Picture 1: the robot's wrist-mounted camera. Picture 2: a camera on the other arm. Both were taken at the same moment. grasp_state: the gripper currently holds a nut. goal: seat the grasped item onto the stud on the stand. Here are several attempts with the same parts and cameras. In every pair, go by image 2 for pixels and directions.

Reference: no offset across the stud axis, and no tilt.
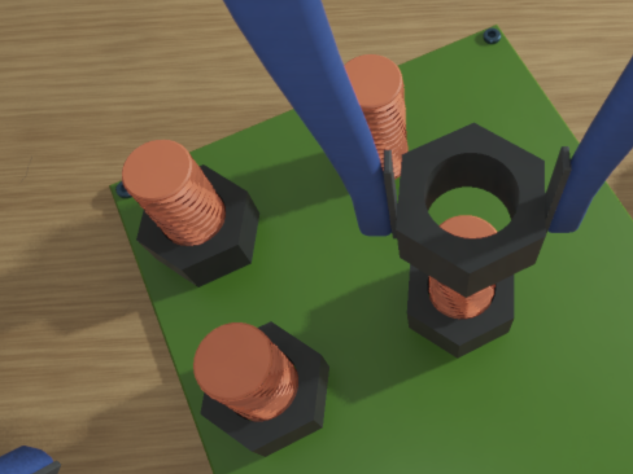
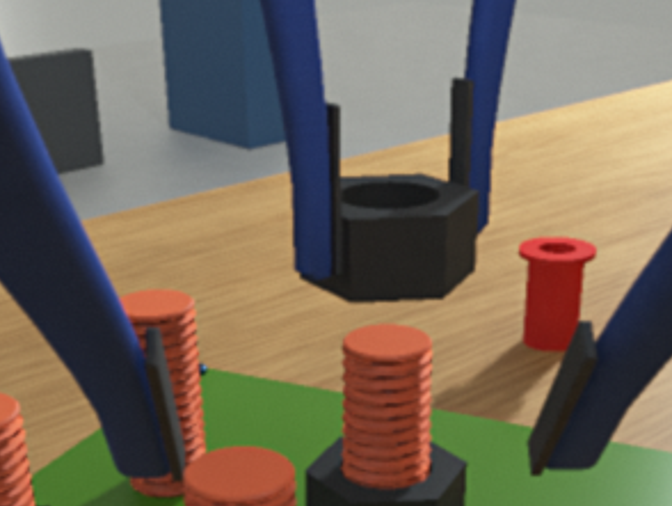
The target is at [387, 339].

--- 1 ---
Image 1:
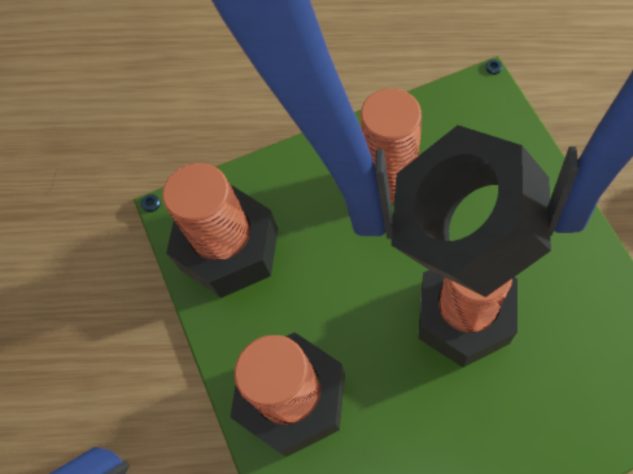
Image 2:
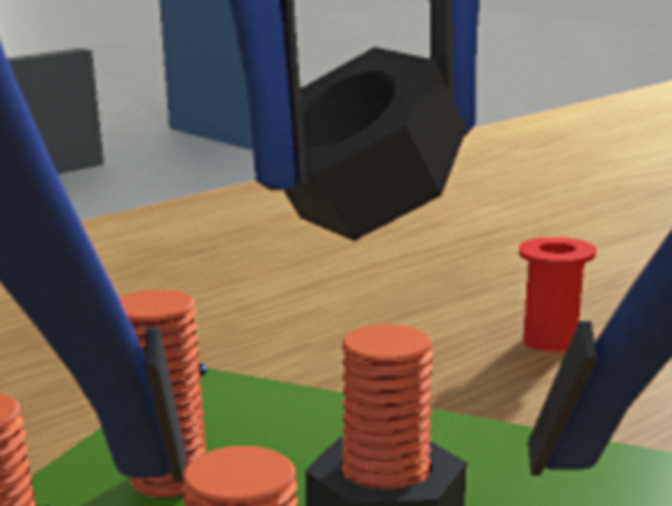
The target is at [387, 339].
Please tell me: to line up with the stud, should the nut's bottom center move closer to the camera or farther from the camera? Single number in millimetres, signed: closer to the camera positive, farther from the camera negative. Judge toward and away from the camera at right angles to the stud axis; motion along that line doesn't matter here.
-3
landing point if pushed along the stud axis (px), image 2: [381, 344]
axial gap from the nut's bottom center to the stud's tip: 36 mm

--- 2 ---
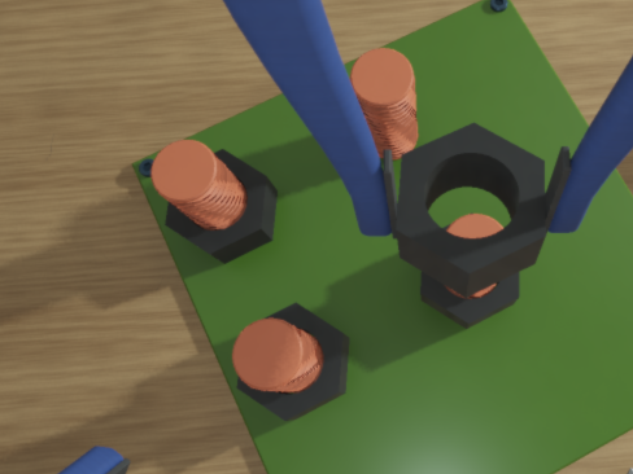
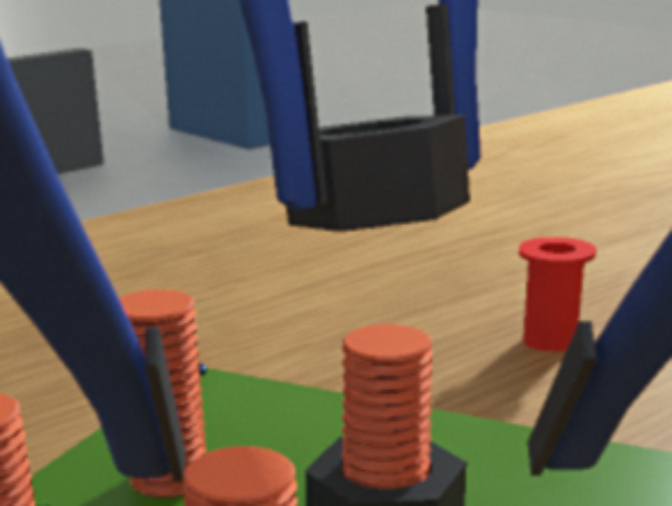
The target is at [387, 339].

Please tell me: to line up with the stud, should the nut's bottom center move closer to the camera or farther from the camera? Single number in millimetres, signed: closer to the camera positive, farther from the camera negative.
-3
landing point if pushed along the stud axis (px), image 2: [378, 345]
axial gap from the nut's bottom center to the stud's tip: 28 mm

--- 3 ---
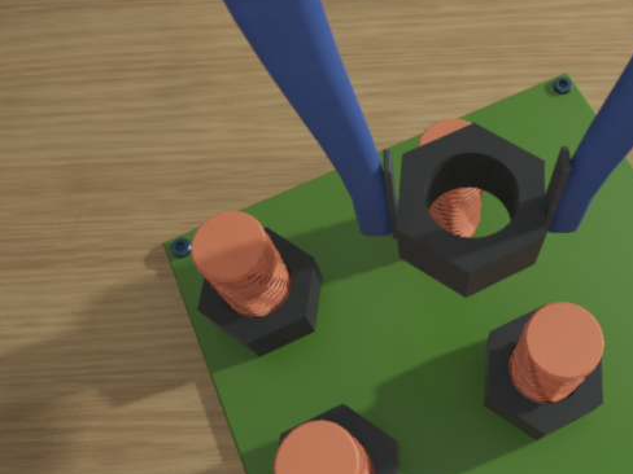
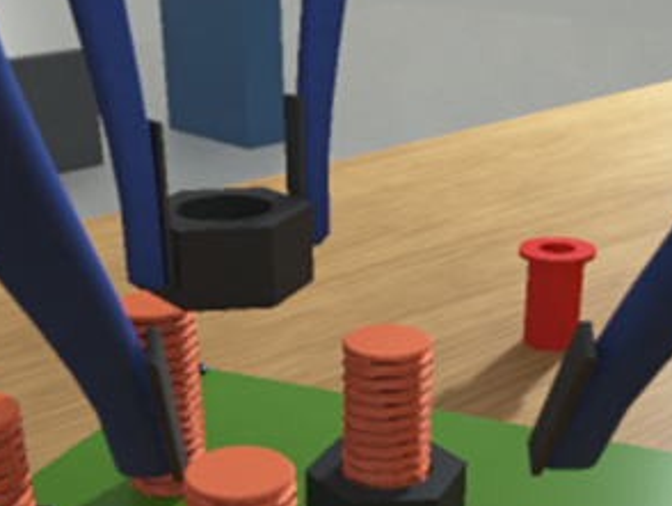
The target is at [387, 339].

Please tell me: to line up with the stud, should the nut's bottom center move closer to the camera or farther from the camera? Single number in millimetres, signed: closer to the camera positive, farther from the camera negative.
6
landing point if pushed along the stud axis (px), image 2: [231, 332]
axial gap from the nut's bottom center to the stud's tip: 11 mm
